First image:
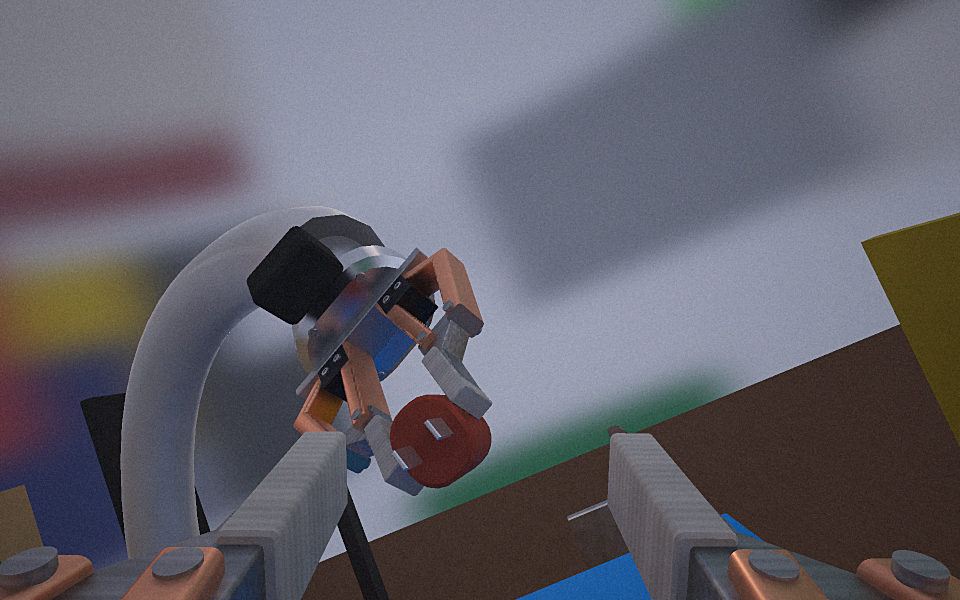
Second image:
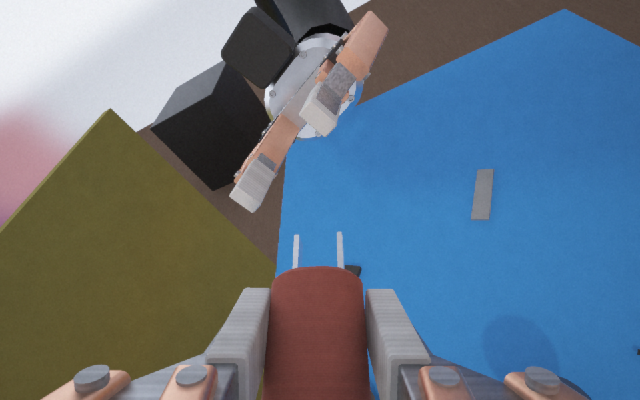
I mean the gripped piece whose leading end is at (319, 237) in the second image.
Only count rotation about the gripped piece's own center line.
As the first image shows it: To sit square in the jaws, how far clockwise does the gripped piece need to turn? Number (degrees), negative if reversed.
-8
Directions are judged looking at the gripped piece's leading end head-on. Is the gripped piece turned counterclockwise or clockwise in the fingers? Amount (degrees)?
Clockwise, 8°
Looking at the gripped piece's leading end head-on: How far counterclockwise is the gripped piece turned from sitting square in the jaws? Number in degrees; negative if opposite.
-8
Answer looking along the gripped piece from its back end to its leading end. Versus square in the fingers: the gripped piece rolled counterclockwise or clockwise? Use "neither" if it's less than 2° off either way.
Counterclockwise
